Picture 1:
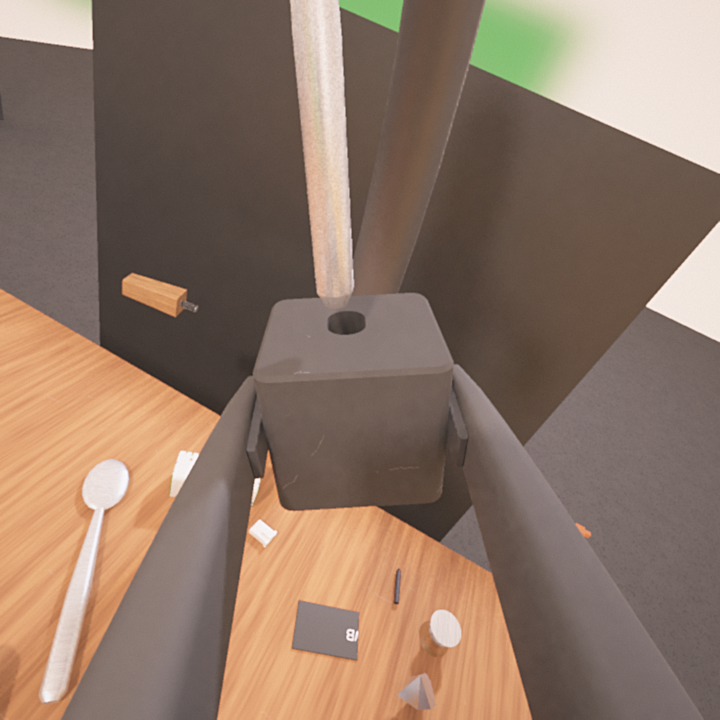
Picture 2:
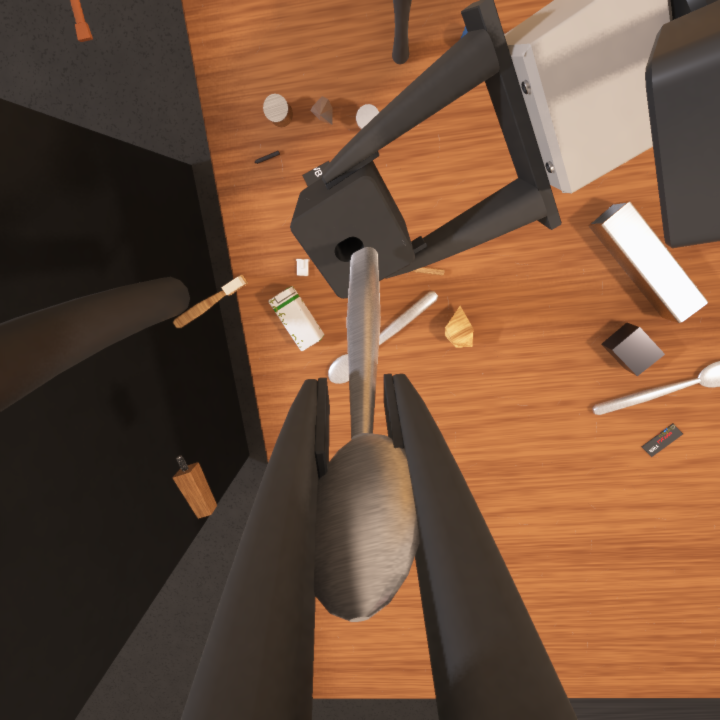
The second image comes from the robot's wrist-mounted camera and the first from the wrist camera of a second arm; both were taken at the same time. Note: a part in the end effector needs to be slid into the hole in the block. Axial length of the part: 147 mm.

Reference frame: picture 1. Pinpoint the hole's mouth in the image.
(346, 322)

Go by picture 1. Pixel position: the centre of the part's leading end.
(336, 303)

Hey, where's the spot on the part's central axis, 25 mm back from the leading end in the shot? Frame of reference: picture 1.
(328, 194)

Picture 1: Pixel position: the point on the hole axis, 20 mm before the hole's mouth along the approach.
(341, 249)

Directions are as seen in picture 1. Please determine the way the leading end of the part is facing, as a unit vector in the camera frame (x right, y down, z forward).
[0.04, 0.86, 0.50]

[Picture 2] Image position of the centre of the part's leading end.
(364, 254)

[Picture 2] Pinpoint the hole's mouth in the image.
(349, 249)

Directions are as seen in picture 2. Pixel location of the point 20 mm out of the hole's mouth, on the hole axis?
(349, 268)

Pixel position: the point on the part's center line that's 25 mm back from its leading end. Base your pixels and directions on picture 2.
(364, 281)

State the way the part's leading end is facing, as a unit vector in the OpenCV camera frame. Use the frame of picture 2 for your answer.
[0.01, -0.63, 0.78]

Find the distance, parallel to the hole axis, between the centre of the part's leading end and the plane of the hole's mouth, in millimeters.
8.8 mm

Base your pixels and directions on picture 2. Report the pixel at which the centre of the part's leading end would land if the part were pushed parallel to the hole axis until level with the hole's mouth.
(363, 246)

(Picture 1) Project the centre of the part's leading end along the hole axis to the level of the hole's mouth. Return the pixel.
(338, 334)

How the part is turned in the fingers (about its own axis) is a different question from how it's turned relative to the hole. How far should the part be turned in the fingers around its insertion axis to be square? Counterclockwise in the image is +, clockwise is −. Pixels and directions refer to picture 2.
-26°

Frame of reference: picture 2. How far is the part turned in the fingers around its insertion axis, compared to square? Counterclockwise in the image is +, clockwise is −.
26°

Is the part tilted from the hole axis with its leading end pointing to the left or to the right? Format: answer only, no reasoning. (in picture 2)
right

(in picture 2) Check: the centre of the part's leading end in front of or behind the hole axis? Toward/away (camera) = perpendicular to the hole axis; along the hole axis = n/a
in front

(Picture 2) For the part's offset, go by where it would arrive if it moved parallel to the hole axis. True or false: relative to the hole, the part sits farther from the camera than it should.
False

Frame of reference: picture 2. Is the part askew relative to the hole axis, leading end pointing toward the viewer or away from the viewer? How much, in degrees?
1 degree toward
